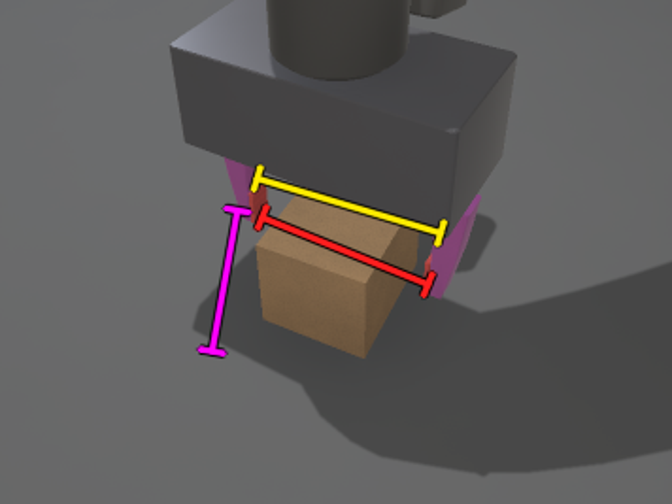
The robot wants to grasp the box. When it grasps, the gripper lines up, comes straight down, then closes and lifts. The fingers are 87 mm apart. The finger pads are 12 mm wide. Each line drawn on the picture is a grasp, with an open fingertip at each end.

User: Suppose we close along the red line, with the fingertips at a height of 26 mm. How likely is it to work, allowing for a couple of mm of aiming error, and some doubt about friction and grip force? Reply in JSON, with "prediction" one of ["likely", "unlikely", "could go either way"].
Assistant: {"prediction": "likely"}
